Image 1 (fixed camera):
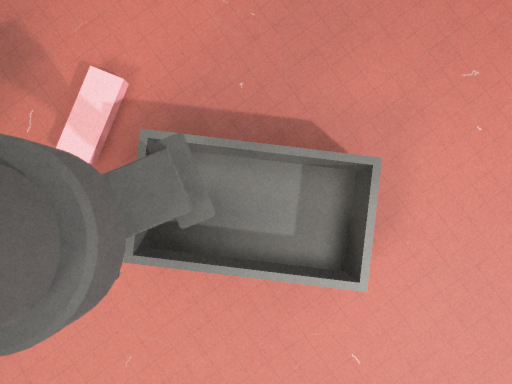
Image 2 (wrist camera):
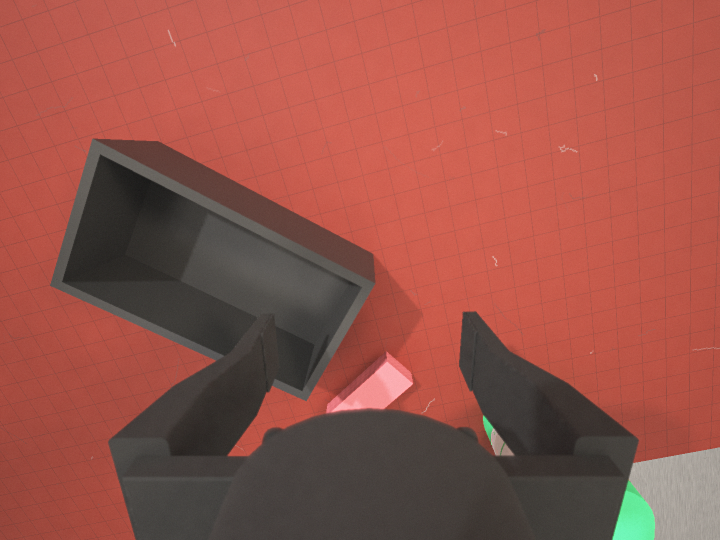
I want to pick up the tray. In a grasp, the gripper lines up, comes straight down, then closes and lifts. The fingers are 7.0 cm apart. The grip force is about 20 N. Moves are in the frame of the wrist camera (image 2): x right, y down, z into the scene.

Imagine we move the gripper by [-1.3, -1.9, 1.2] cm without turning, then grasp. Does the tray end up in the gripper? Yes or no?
Yes

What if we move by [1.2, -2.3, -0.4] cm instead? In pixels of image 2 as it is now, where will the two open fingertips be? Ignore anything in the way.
[306, 281] and [495, 279]

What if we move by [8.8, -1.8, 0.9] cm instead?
[497, 291] and [671, 289]
